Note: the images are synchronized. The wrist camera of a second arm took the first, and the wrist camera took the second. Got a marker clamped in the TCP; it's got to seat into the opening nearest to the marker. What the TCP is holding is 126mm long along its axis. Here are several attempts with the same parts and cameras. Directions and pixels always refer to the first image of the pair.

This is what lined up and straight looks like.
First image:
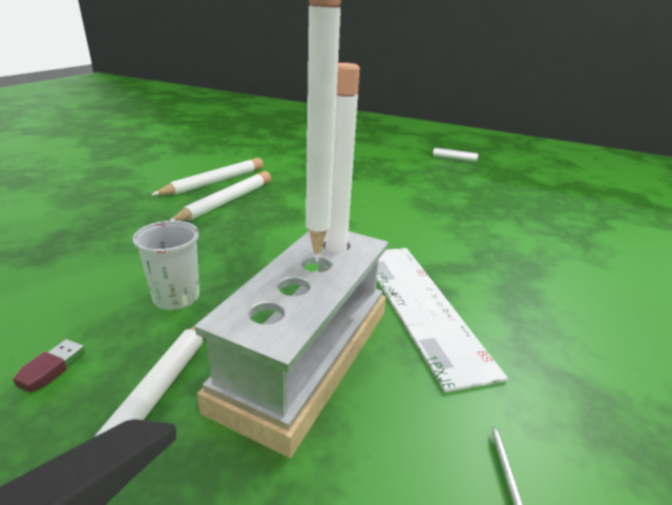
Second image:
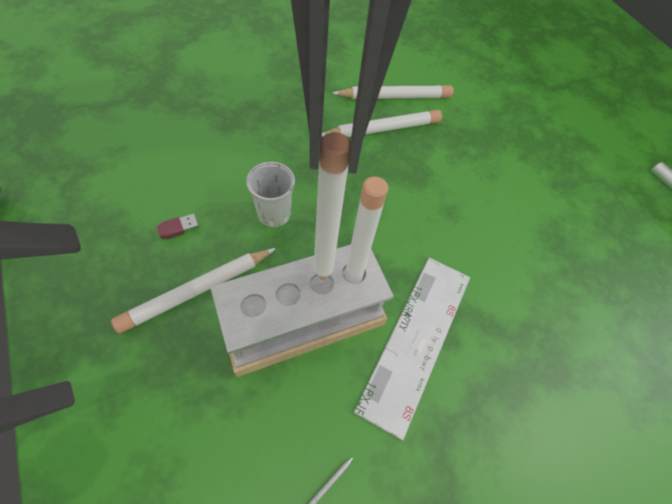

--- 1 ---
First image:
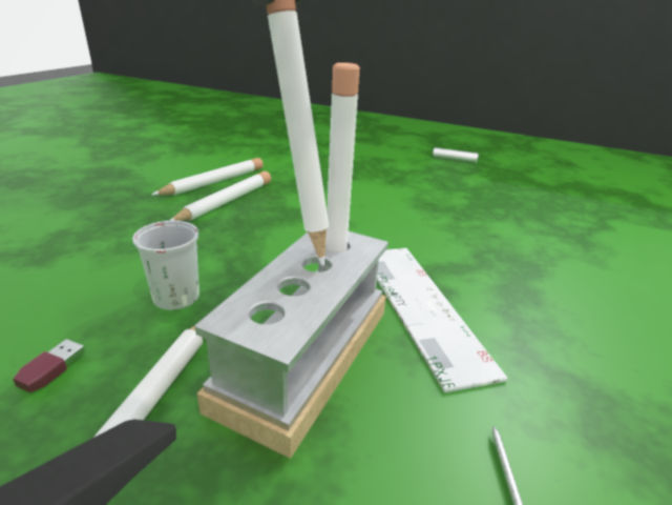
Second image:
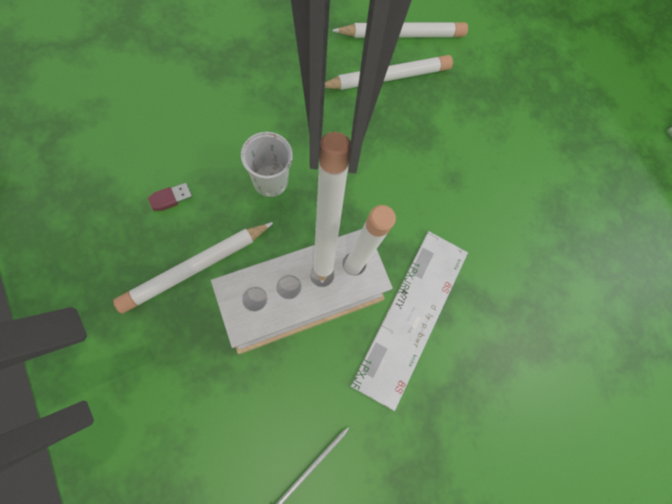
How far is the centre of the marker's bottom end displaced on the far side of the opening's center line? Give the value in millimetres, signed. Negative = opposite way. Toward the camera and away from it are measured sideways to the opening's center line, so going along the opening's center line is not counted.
-4
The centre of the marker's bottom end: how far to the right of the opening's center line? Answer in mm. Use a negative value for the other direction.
3
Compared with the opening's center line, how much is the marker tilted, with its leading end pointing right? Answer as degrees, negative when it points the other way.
11
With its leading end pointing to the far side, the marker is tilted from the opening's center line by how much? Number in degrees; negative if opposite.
-10
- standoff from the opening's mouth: 1 mm
